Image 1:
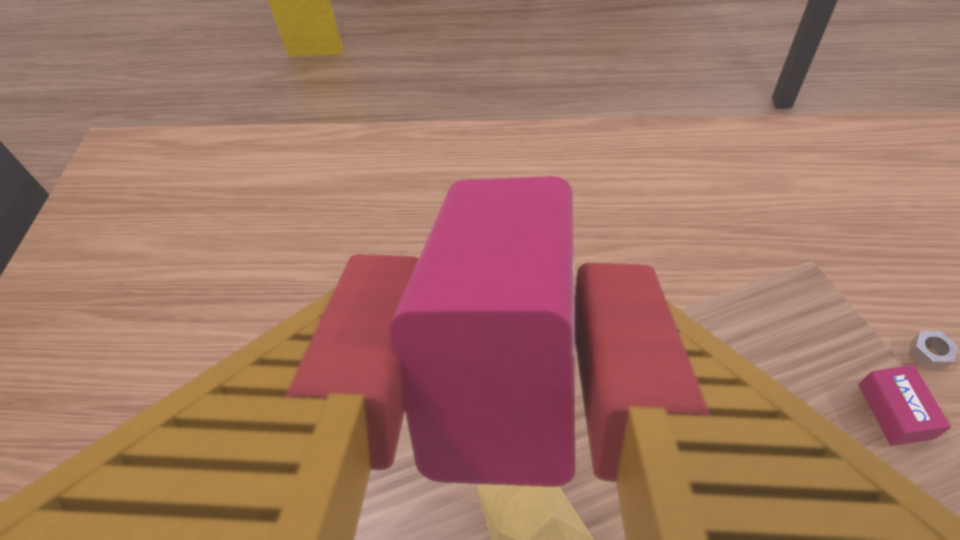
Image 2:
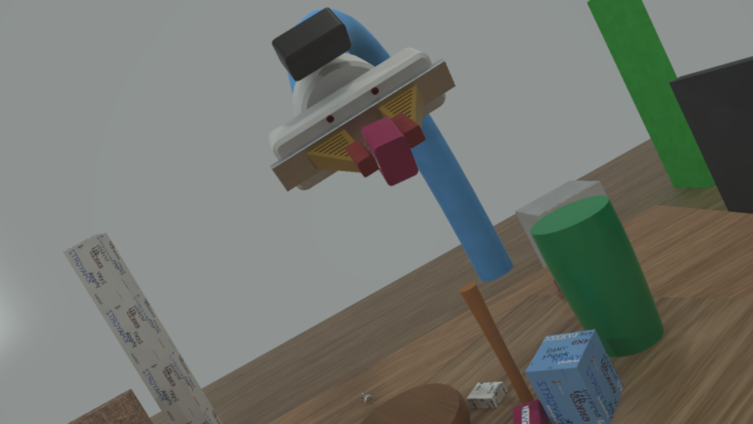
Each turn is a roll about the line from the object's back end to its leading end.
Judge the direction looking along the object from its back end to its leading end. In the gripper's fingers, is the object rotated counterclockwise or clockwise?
counterclockwise
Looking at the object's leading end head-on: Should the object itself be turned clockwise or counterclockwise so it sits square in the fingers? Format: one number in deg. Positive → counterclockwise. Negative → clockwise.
6
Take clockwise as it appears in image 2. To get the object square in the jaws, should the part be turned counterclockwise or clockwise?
counterclockwise
